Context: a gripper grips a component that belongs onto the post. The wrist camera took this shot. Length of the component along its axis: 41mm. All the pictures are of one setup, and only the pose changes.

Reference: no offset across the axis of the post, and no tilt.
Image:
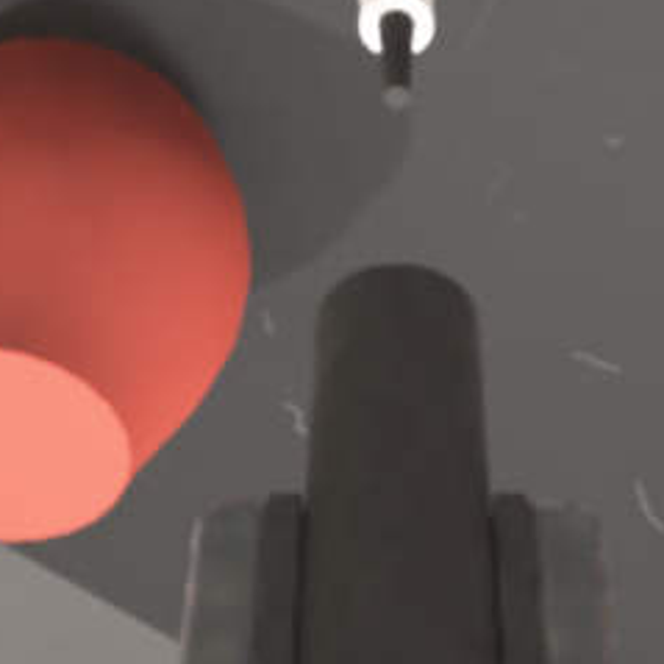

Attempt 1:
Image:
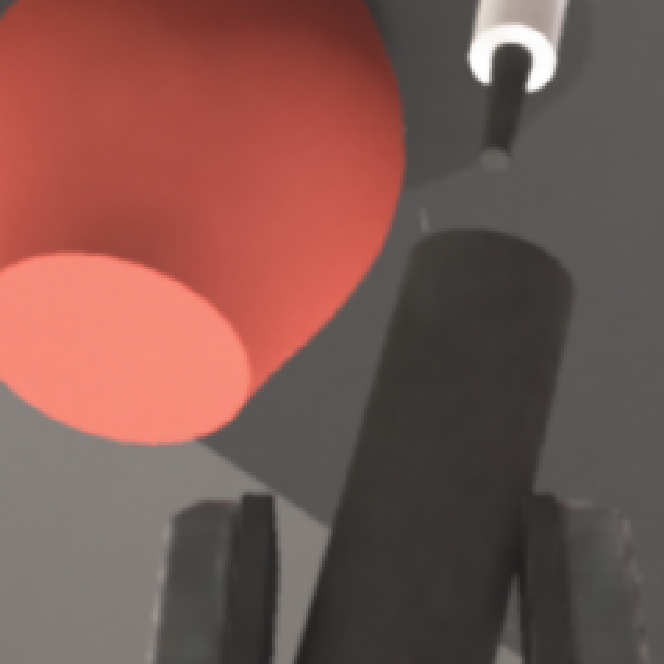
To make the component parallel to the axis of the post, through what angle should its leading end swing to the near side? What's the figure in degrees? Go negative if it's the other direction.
-13
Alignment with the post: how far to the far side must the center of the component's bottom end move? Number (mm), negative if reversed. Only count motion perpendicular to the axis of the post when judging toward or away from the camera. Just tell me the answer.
0.3

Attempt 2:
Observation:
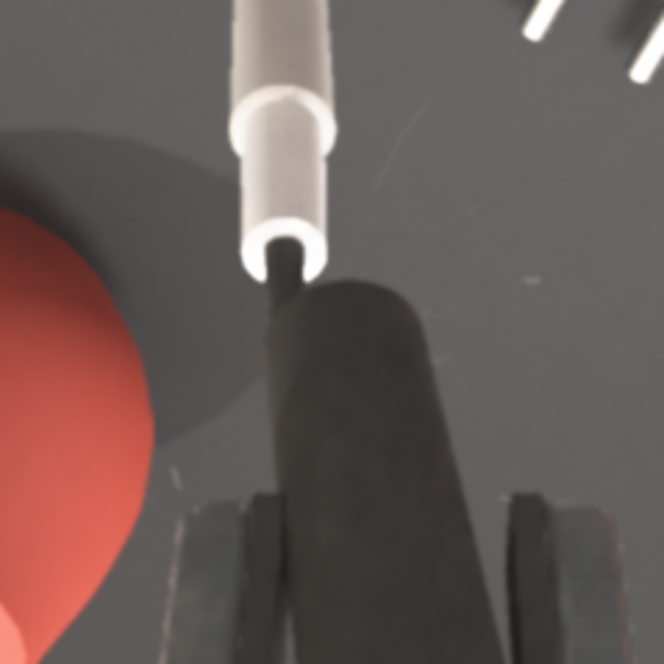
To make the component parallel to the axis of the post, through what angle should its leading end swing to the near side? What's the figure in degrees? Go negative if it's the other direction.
3
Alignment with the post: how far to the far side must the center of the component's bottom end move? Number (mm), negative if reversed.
1.1

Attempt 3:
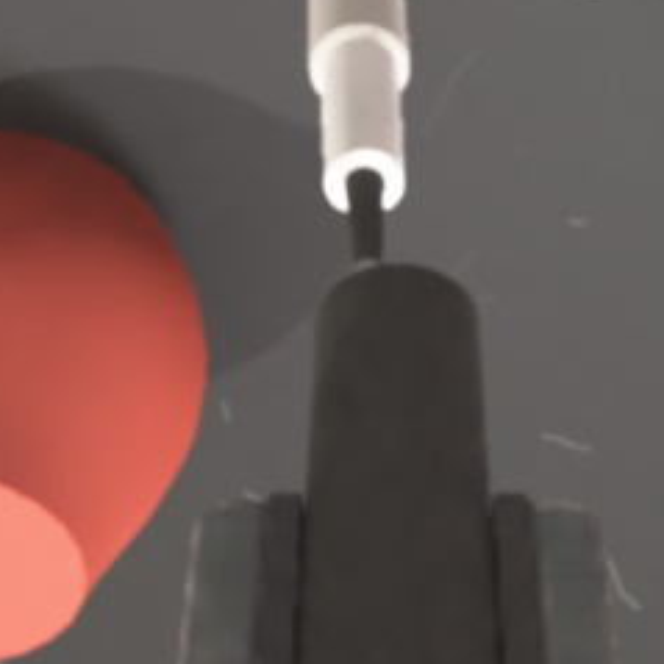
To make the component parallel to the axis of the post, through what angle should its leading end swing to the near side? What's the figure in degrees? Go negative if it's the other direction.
-1
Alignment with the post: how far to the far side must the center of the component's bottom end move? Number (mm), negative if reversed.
3.3

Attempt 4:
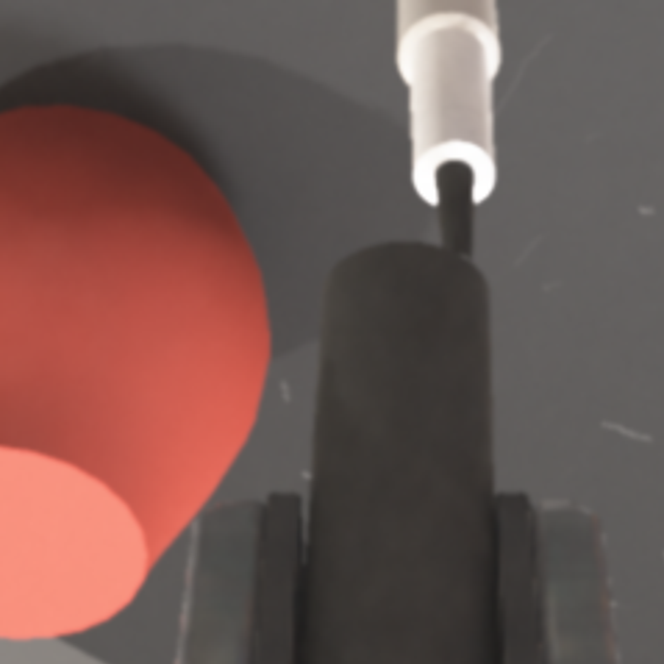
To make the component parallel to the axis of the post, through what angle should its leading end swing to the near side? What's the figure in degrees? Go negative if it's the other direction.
-10
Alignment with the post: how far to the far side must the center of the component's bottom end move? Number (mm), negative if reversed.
5.3

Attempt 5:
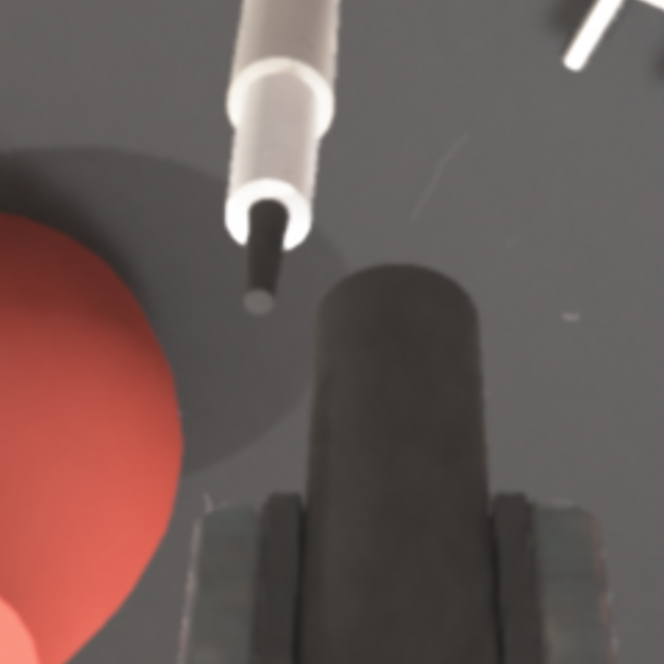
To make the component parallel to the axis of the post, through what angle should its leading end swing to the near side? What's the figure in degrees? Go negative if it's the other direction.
-5

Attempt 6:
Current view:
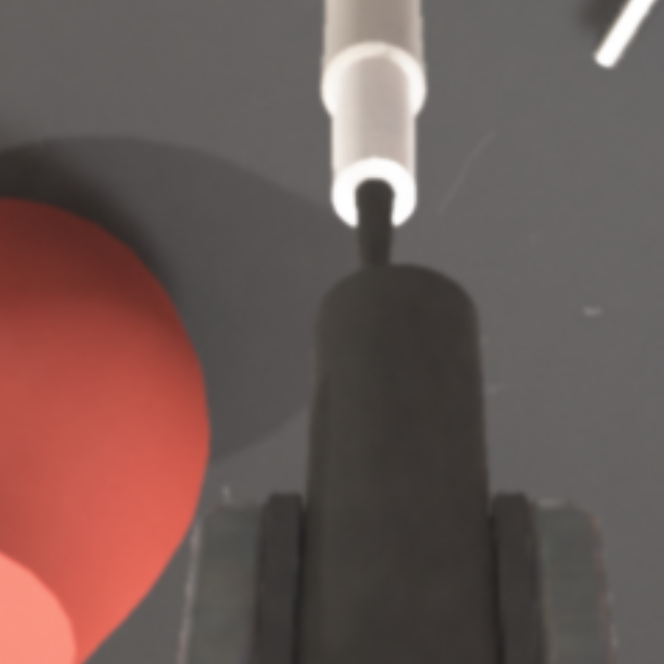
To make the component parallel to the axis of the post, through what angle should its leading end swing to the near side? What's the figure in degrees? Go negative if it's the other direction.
-5
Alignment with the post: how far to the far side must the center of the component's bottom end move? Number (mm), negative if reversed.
0.0

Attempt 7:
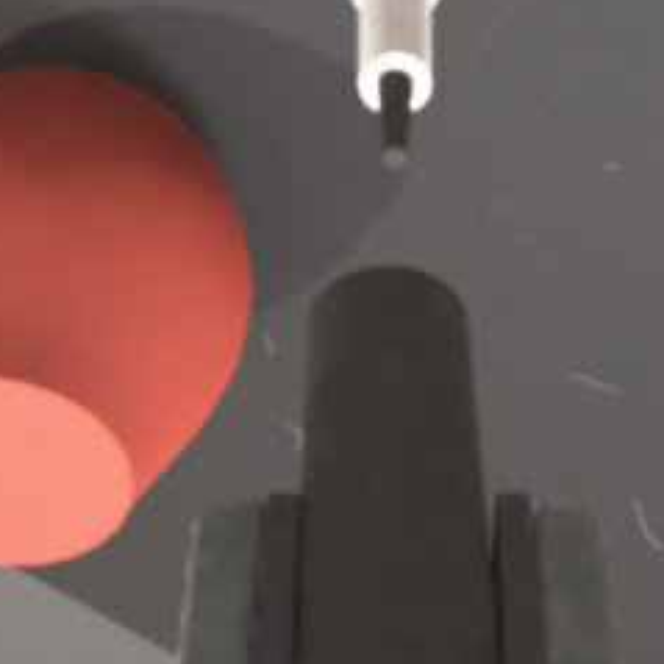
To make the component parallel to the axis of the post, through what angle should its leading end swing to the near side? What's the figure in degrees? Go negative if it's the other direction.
1
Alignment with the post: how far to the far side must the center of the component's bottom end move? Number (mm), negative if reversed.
5.1
